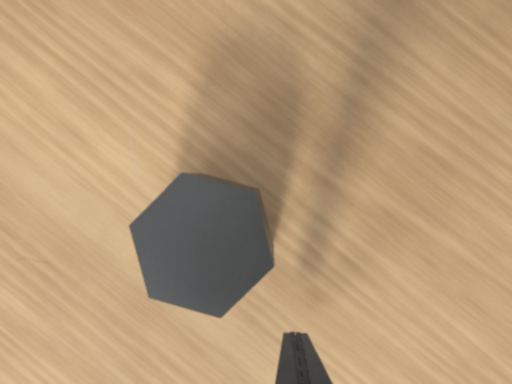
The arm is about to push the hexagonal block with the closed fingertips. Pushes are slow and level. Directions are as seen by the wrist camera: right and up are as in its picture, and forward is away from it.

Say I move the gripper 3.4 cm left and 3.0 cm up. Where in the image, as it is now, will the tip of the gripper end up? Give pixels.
[210, 266]

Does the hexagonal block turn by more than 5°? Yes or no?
Yes
